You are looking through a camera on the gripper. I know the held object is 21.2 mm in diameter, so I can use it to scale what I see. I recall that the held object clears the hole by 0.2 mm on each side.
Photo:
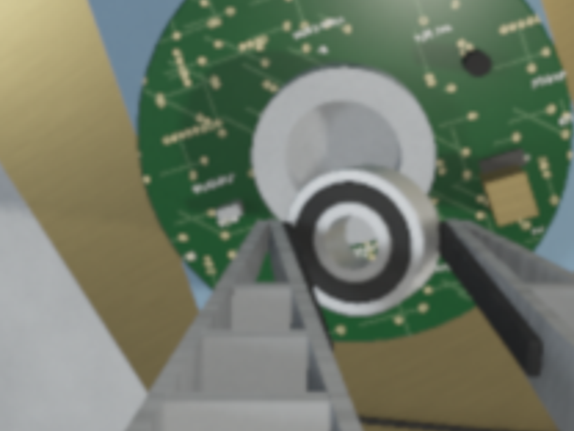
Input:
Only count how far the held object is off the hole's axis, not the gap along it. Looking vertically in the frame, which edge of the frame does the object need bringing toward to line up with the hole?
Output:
The top edge
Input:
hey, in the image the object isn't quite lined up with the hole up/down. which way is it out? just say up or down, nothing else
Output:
down
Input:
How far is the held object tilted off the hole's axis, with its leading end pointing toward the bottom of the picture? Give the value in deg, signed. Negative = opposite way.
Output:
7
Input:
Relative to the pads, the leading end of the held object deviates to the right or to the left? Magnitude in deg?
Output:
Right, 29°
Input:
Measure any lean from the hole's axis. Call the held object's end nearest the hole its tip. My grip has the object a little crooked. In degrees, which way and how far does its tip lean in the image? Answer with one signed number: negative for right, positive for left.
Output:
-19°
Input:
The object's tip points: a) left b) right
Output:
b
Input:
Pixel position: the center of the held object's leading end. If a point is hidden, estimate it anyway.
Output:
[371, 233]
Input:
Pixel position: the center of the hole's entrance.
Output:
[342, 157]
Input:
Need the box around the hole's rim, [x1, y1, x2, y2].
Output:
[284, 100, 401, 213]
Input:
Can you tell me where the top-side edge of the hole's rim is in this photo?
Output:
[344, 100]
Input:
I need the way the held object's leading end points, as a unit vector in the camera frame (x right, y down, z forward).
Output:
[0.49, -0.03, 0.87]
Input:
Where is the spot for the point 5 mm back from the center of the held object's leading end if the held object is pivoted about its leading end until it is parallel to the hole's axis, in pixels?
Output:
[371, 243]
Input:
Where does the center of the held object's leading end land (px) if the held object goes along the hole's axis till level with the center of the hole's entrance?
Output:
[366, 183]
